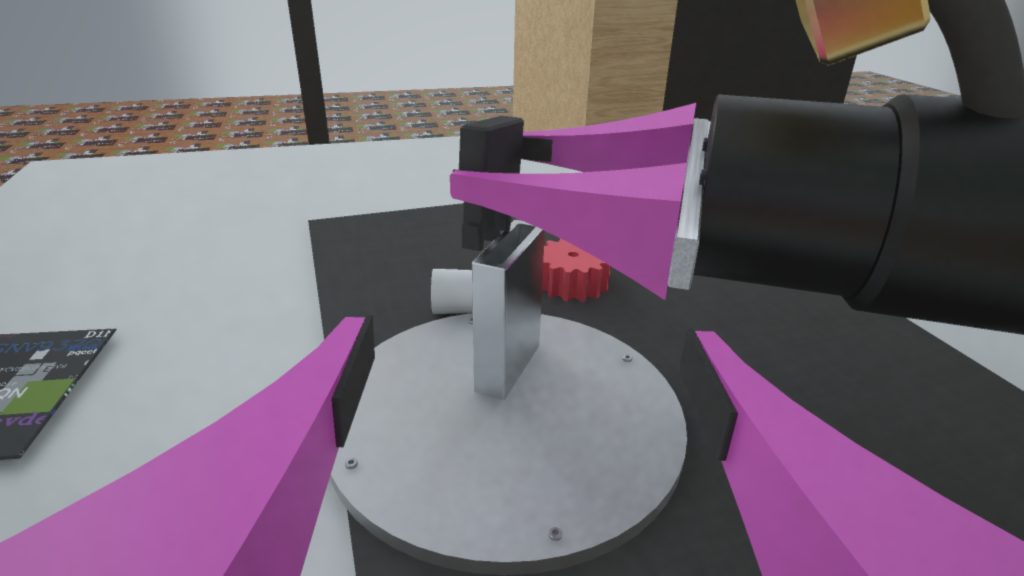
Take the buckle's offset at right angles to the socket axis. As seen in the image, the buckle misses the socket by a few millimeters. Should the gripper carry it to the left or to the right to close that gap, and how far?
To the right, 9.0 mm
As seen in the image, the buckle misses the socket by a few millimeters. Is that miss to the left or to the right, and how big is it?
To the left, 9.0 mm
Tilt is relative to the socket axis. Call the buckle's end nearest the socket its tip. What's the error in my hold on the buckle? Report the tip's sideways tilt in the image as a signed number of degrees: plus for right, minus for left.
-3°
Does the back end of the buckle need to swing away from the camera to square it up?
No
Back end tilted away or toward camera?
away
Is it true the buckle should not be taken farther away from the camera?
No
